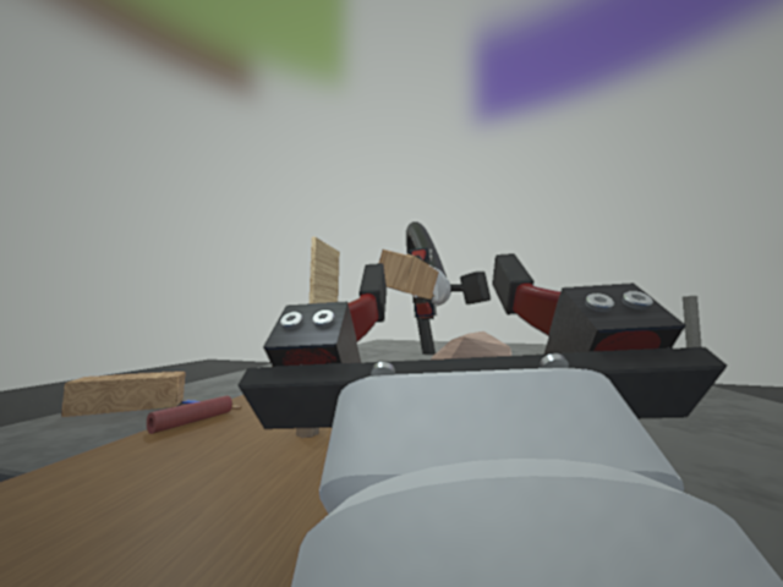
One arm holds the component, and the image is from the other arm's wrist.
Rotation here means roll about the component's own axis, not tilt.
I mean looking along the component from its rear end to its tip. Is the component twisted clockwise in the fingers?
no

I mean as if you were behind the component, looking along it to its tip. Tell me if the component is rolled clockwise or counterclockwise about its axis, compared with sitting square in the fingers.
counterclockwise

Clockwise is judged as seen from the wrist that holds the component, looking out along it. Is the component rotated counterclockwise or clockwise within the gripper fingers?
counterclockwise
